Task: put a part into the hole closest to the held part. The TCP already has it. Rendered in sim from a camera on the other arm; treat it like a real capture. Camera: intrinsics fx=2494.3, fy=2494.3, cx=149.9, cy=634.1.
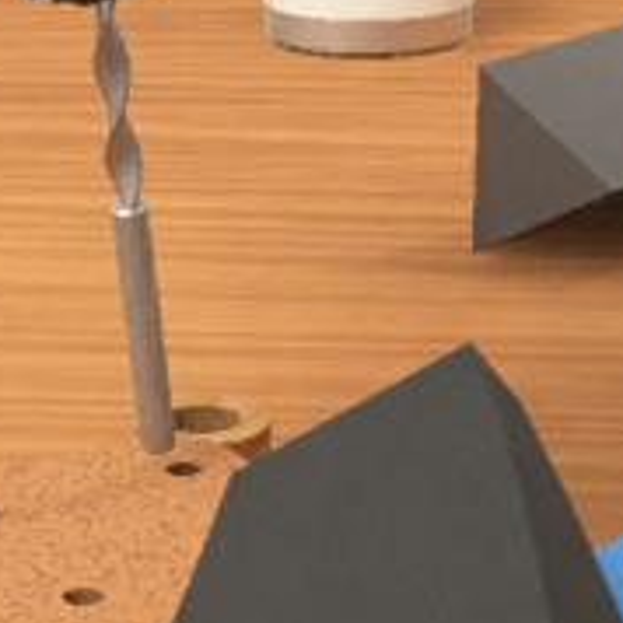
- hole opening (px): [183, 469]
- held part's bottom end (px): [159, 447]
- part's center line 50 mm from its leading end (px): [108, 45]
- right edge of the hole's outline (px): [202, 469]
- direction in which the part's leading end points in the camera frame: [0.11, 0.86, 0.50]
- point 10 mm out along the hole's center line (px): [181, 392]
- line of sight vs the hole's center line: 68.2 degrees
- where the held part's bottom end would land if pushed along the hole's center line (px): [159, 476]
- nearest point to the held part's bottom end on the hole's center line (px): [182, 441]
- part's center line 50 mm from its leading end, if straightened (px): [150, 33]

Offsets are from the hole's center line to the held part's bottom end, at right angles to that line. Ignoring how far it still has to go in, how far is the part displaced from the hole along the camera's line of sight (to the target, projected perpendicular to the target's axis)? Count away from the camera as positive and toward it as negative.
-2.2 mm

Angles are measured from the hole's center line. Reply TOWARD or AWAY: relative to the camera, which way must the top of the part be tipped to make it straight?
AWAY

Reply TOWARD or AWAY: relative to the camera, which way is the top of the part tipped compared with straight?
TOWARD

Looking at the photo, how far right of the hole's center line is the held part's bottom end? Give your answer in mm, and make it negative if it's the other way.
-2.9

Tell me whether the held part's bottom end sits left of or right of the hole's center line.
left

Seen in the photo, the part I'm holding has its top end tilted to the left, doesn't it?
Yes

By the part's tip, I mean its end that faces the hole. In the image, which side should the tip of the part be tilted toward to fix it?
Left
